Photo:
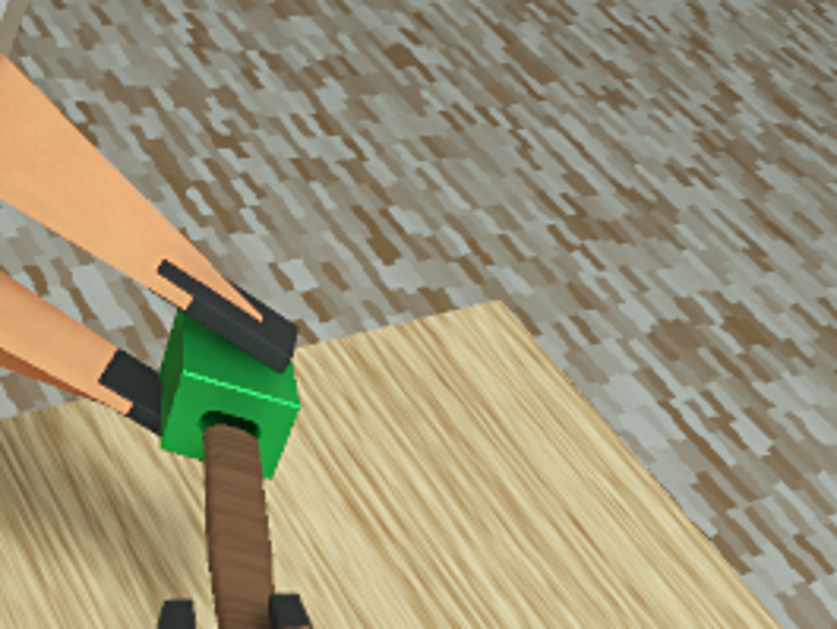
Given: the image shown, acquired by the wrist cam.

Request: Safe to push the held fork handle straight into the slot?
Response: Yes. It's lined up and straight, so guide it straight in.
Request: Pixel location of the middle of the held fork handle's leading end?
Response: (230, 433)
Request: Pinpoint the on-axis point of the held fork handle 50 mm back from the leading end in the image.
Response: (240, 555)
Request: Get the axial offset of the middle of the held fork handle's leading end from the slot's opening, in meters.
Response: 0.0018 m
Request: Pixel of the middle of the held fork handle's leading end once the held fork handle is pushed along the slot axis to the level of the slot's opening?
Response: (230, 429)
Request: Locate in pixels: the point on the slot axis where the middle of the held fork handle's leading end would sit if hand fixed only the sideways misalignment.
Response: (229, 432)
